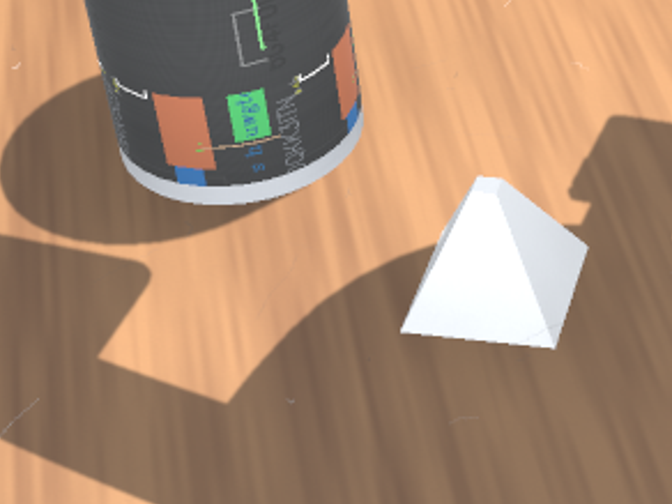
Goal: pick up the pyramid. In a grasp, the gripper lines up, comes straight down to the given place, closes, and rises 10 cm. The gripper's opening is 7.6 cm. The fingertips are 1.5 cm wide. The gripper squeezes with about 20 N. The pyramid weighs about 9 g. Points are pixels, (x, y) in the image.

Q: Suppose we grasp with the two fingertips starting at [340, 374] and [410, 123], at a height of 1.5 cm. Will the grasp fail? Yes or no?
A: Yes
